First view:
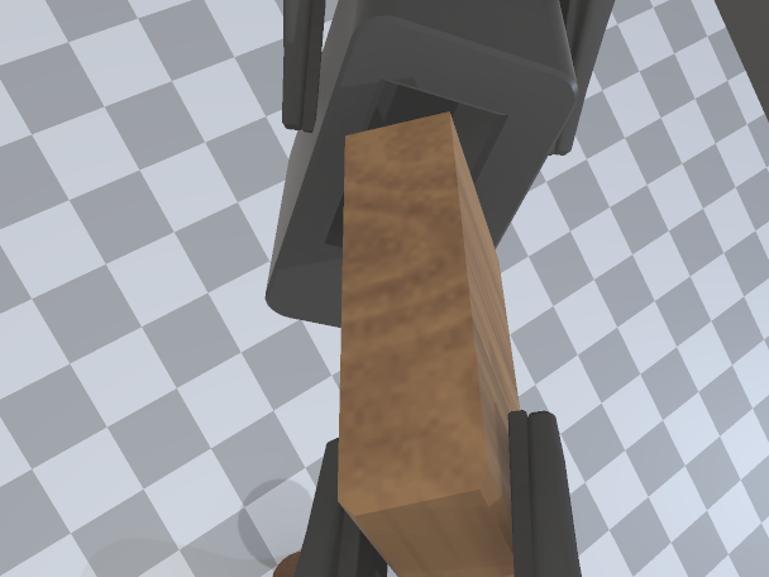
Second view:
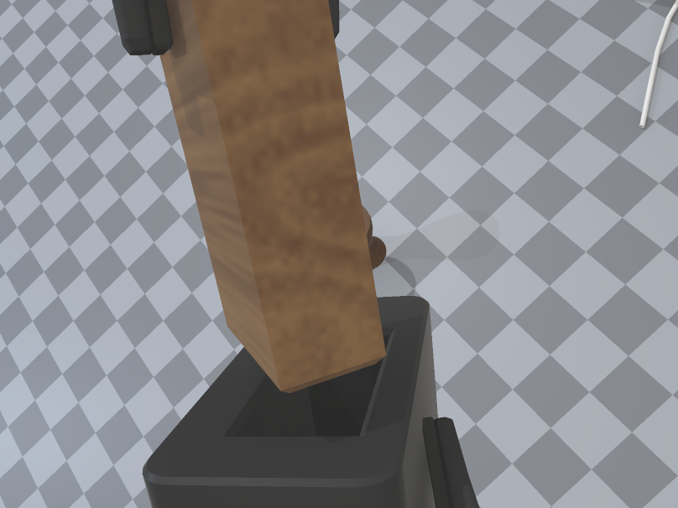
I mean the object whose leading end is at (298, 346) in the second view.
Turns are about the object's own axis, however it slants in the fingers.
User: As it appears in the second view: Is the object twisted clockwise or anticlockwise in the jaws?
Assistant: Anticlockwise
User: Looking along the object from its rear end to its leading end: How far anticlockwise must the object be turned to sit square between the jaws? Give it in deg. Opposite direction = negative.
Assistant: -2.7
